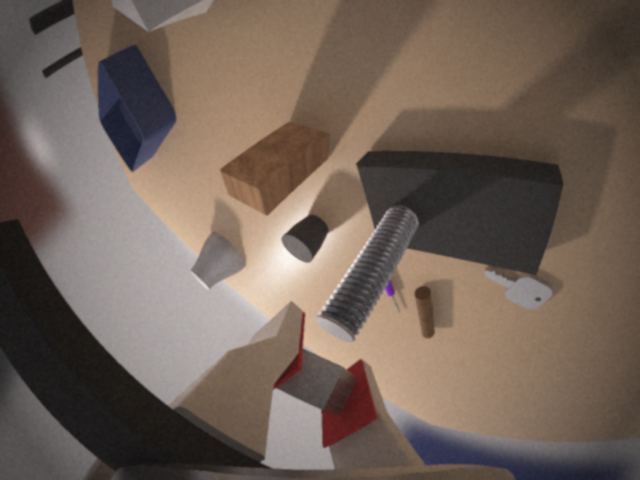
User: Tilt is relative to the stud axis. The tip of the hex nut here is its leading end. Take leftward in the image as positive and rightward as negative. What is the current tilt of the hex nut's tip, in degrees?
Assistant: 8°
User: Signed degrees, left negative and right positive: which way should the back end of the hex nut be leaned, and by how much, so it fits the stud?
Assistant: -8°
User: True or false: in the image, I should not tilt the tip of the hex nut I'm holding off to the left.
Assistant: True
